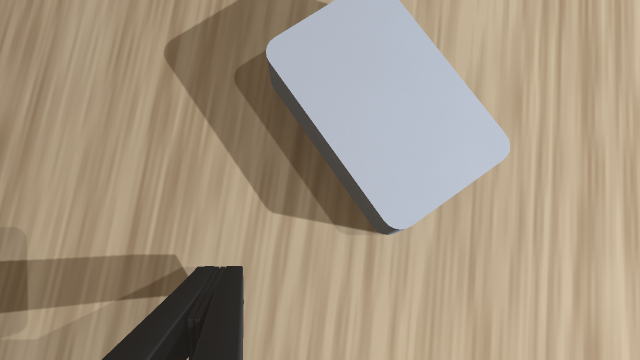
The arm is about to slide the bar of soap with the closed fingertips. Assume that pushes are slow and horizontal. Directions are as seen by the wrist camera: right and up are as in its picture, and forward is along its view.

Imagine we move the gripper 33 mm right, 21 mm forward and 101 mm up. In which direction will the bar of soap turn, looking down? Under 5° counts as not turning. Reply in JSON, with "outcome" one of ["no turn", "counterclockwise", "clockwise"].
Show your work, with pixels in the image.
The push goes from (220, 284) to (319, 6).
In the image, it goes mostly up.
The center of mass is at (380, 109).
The push's line passes left of the center of mass.
Pushing up, left of the center of mass, turns it clockwise.
Answer: {"outcome": "clockwise"}
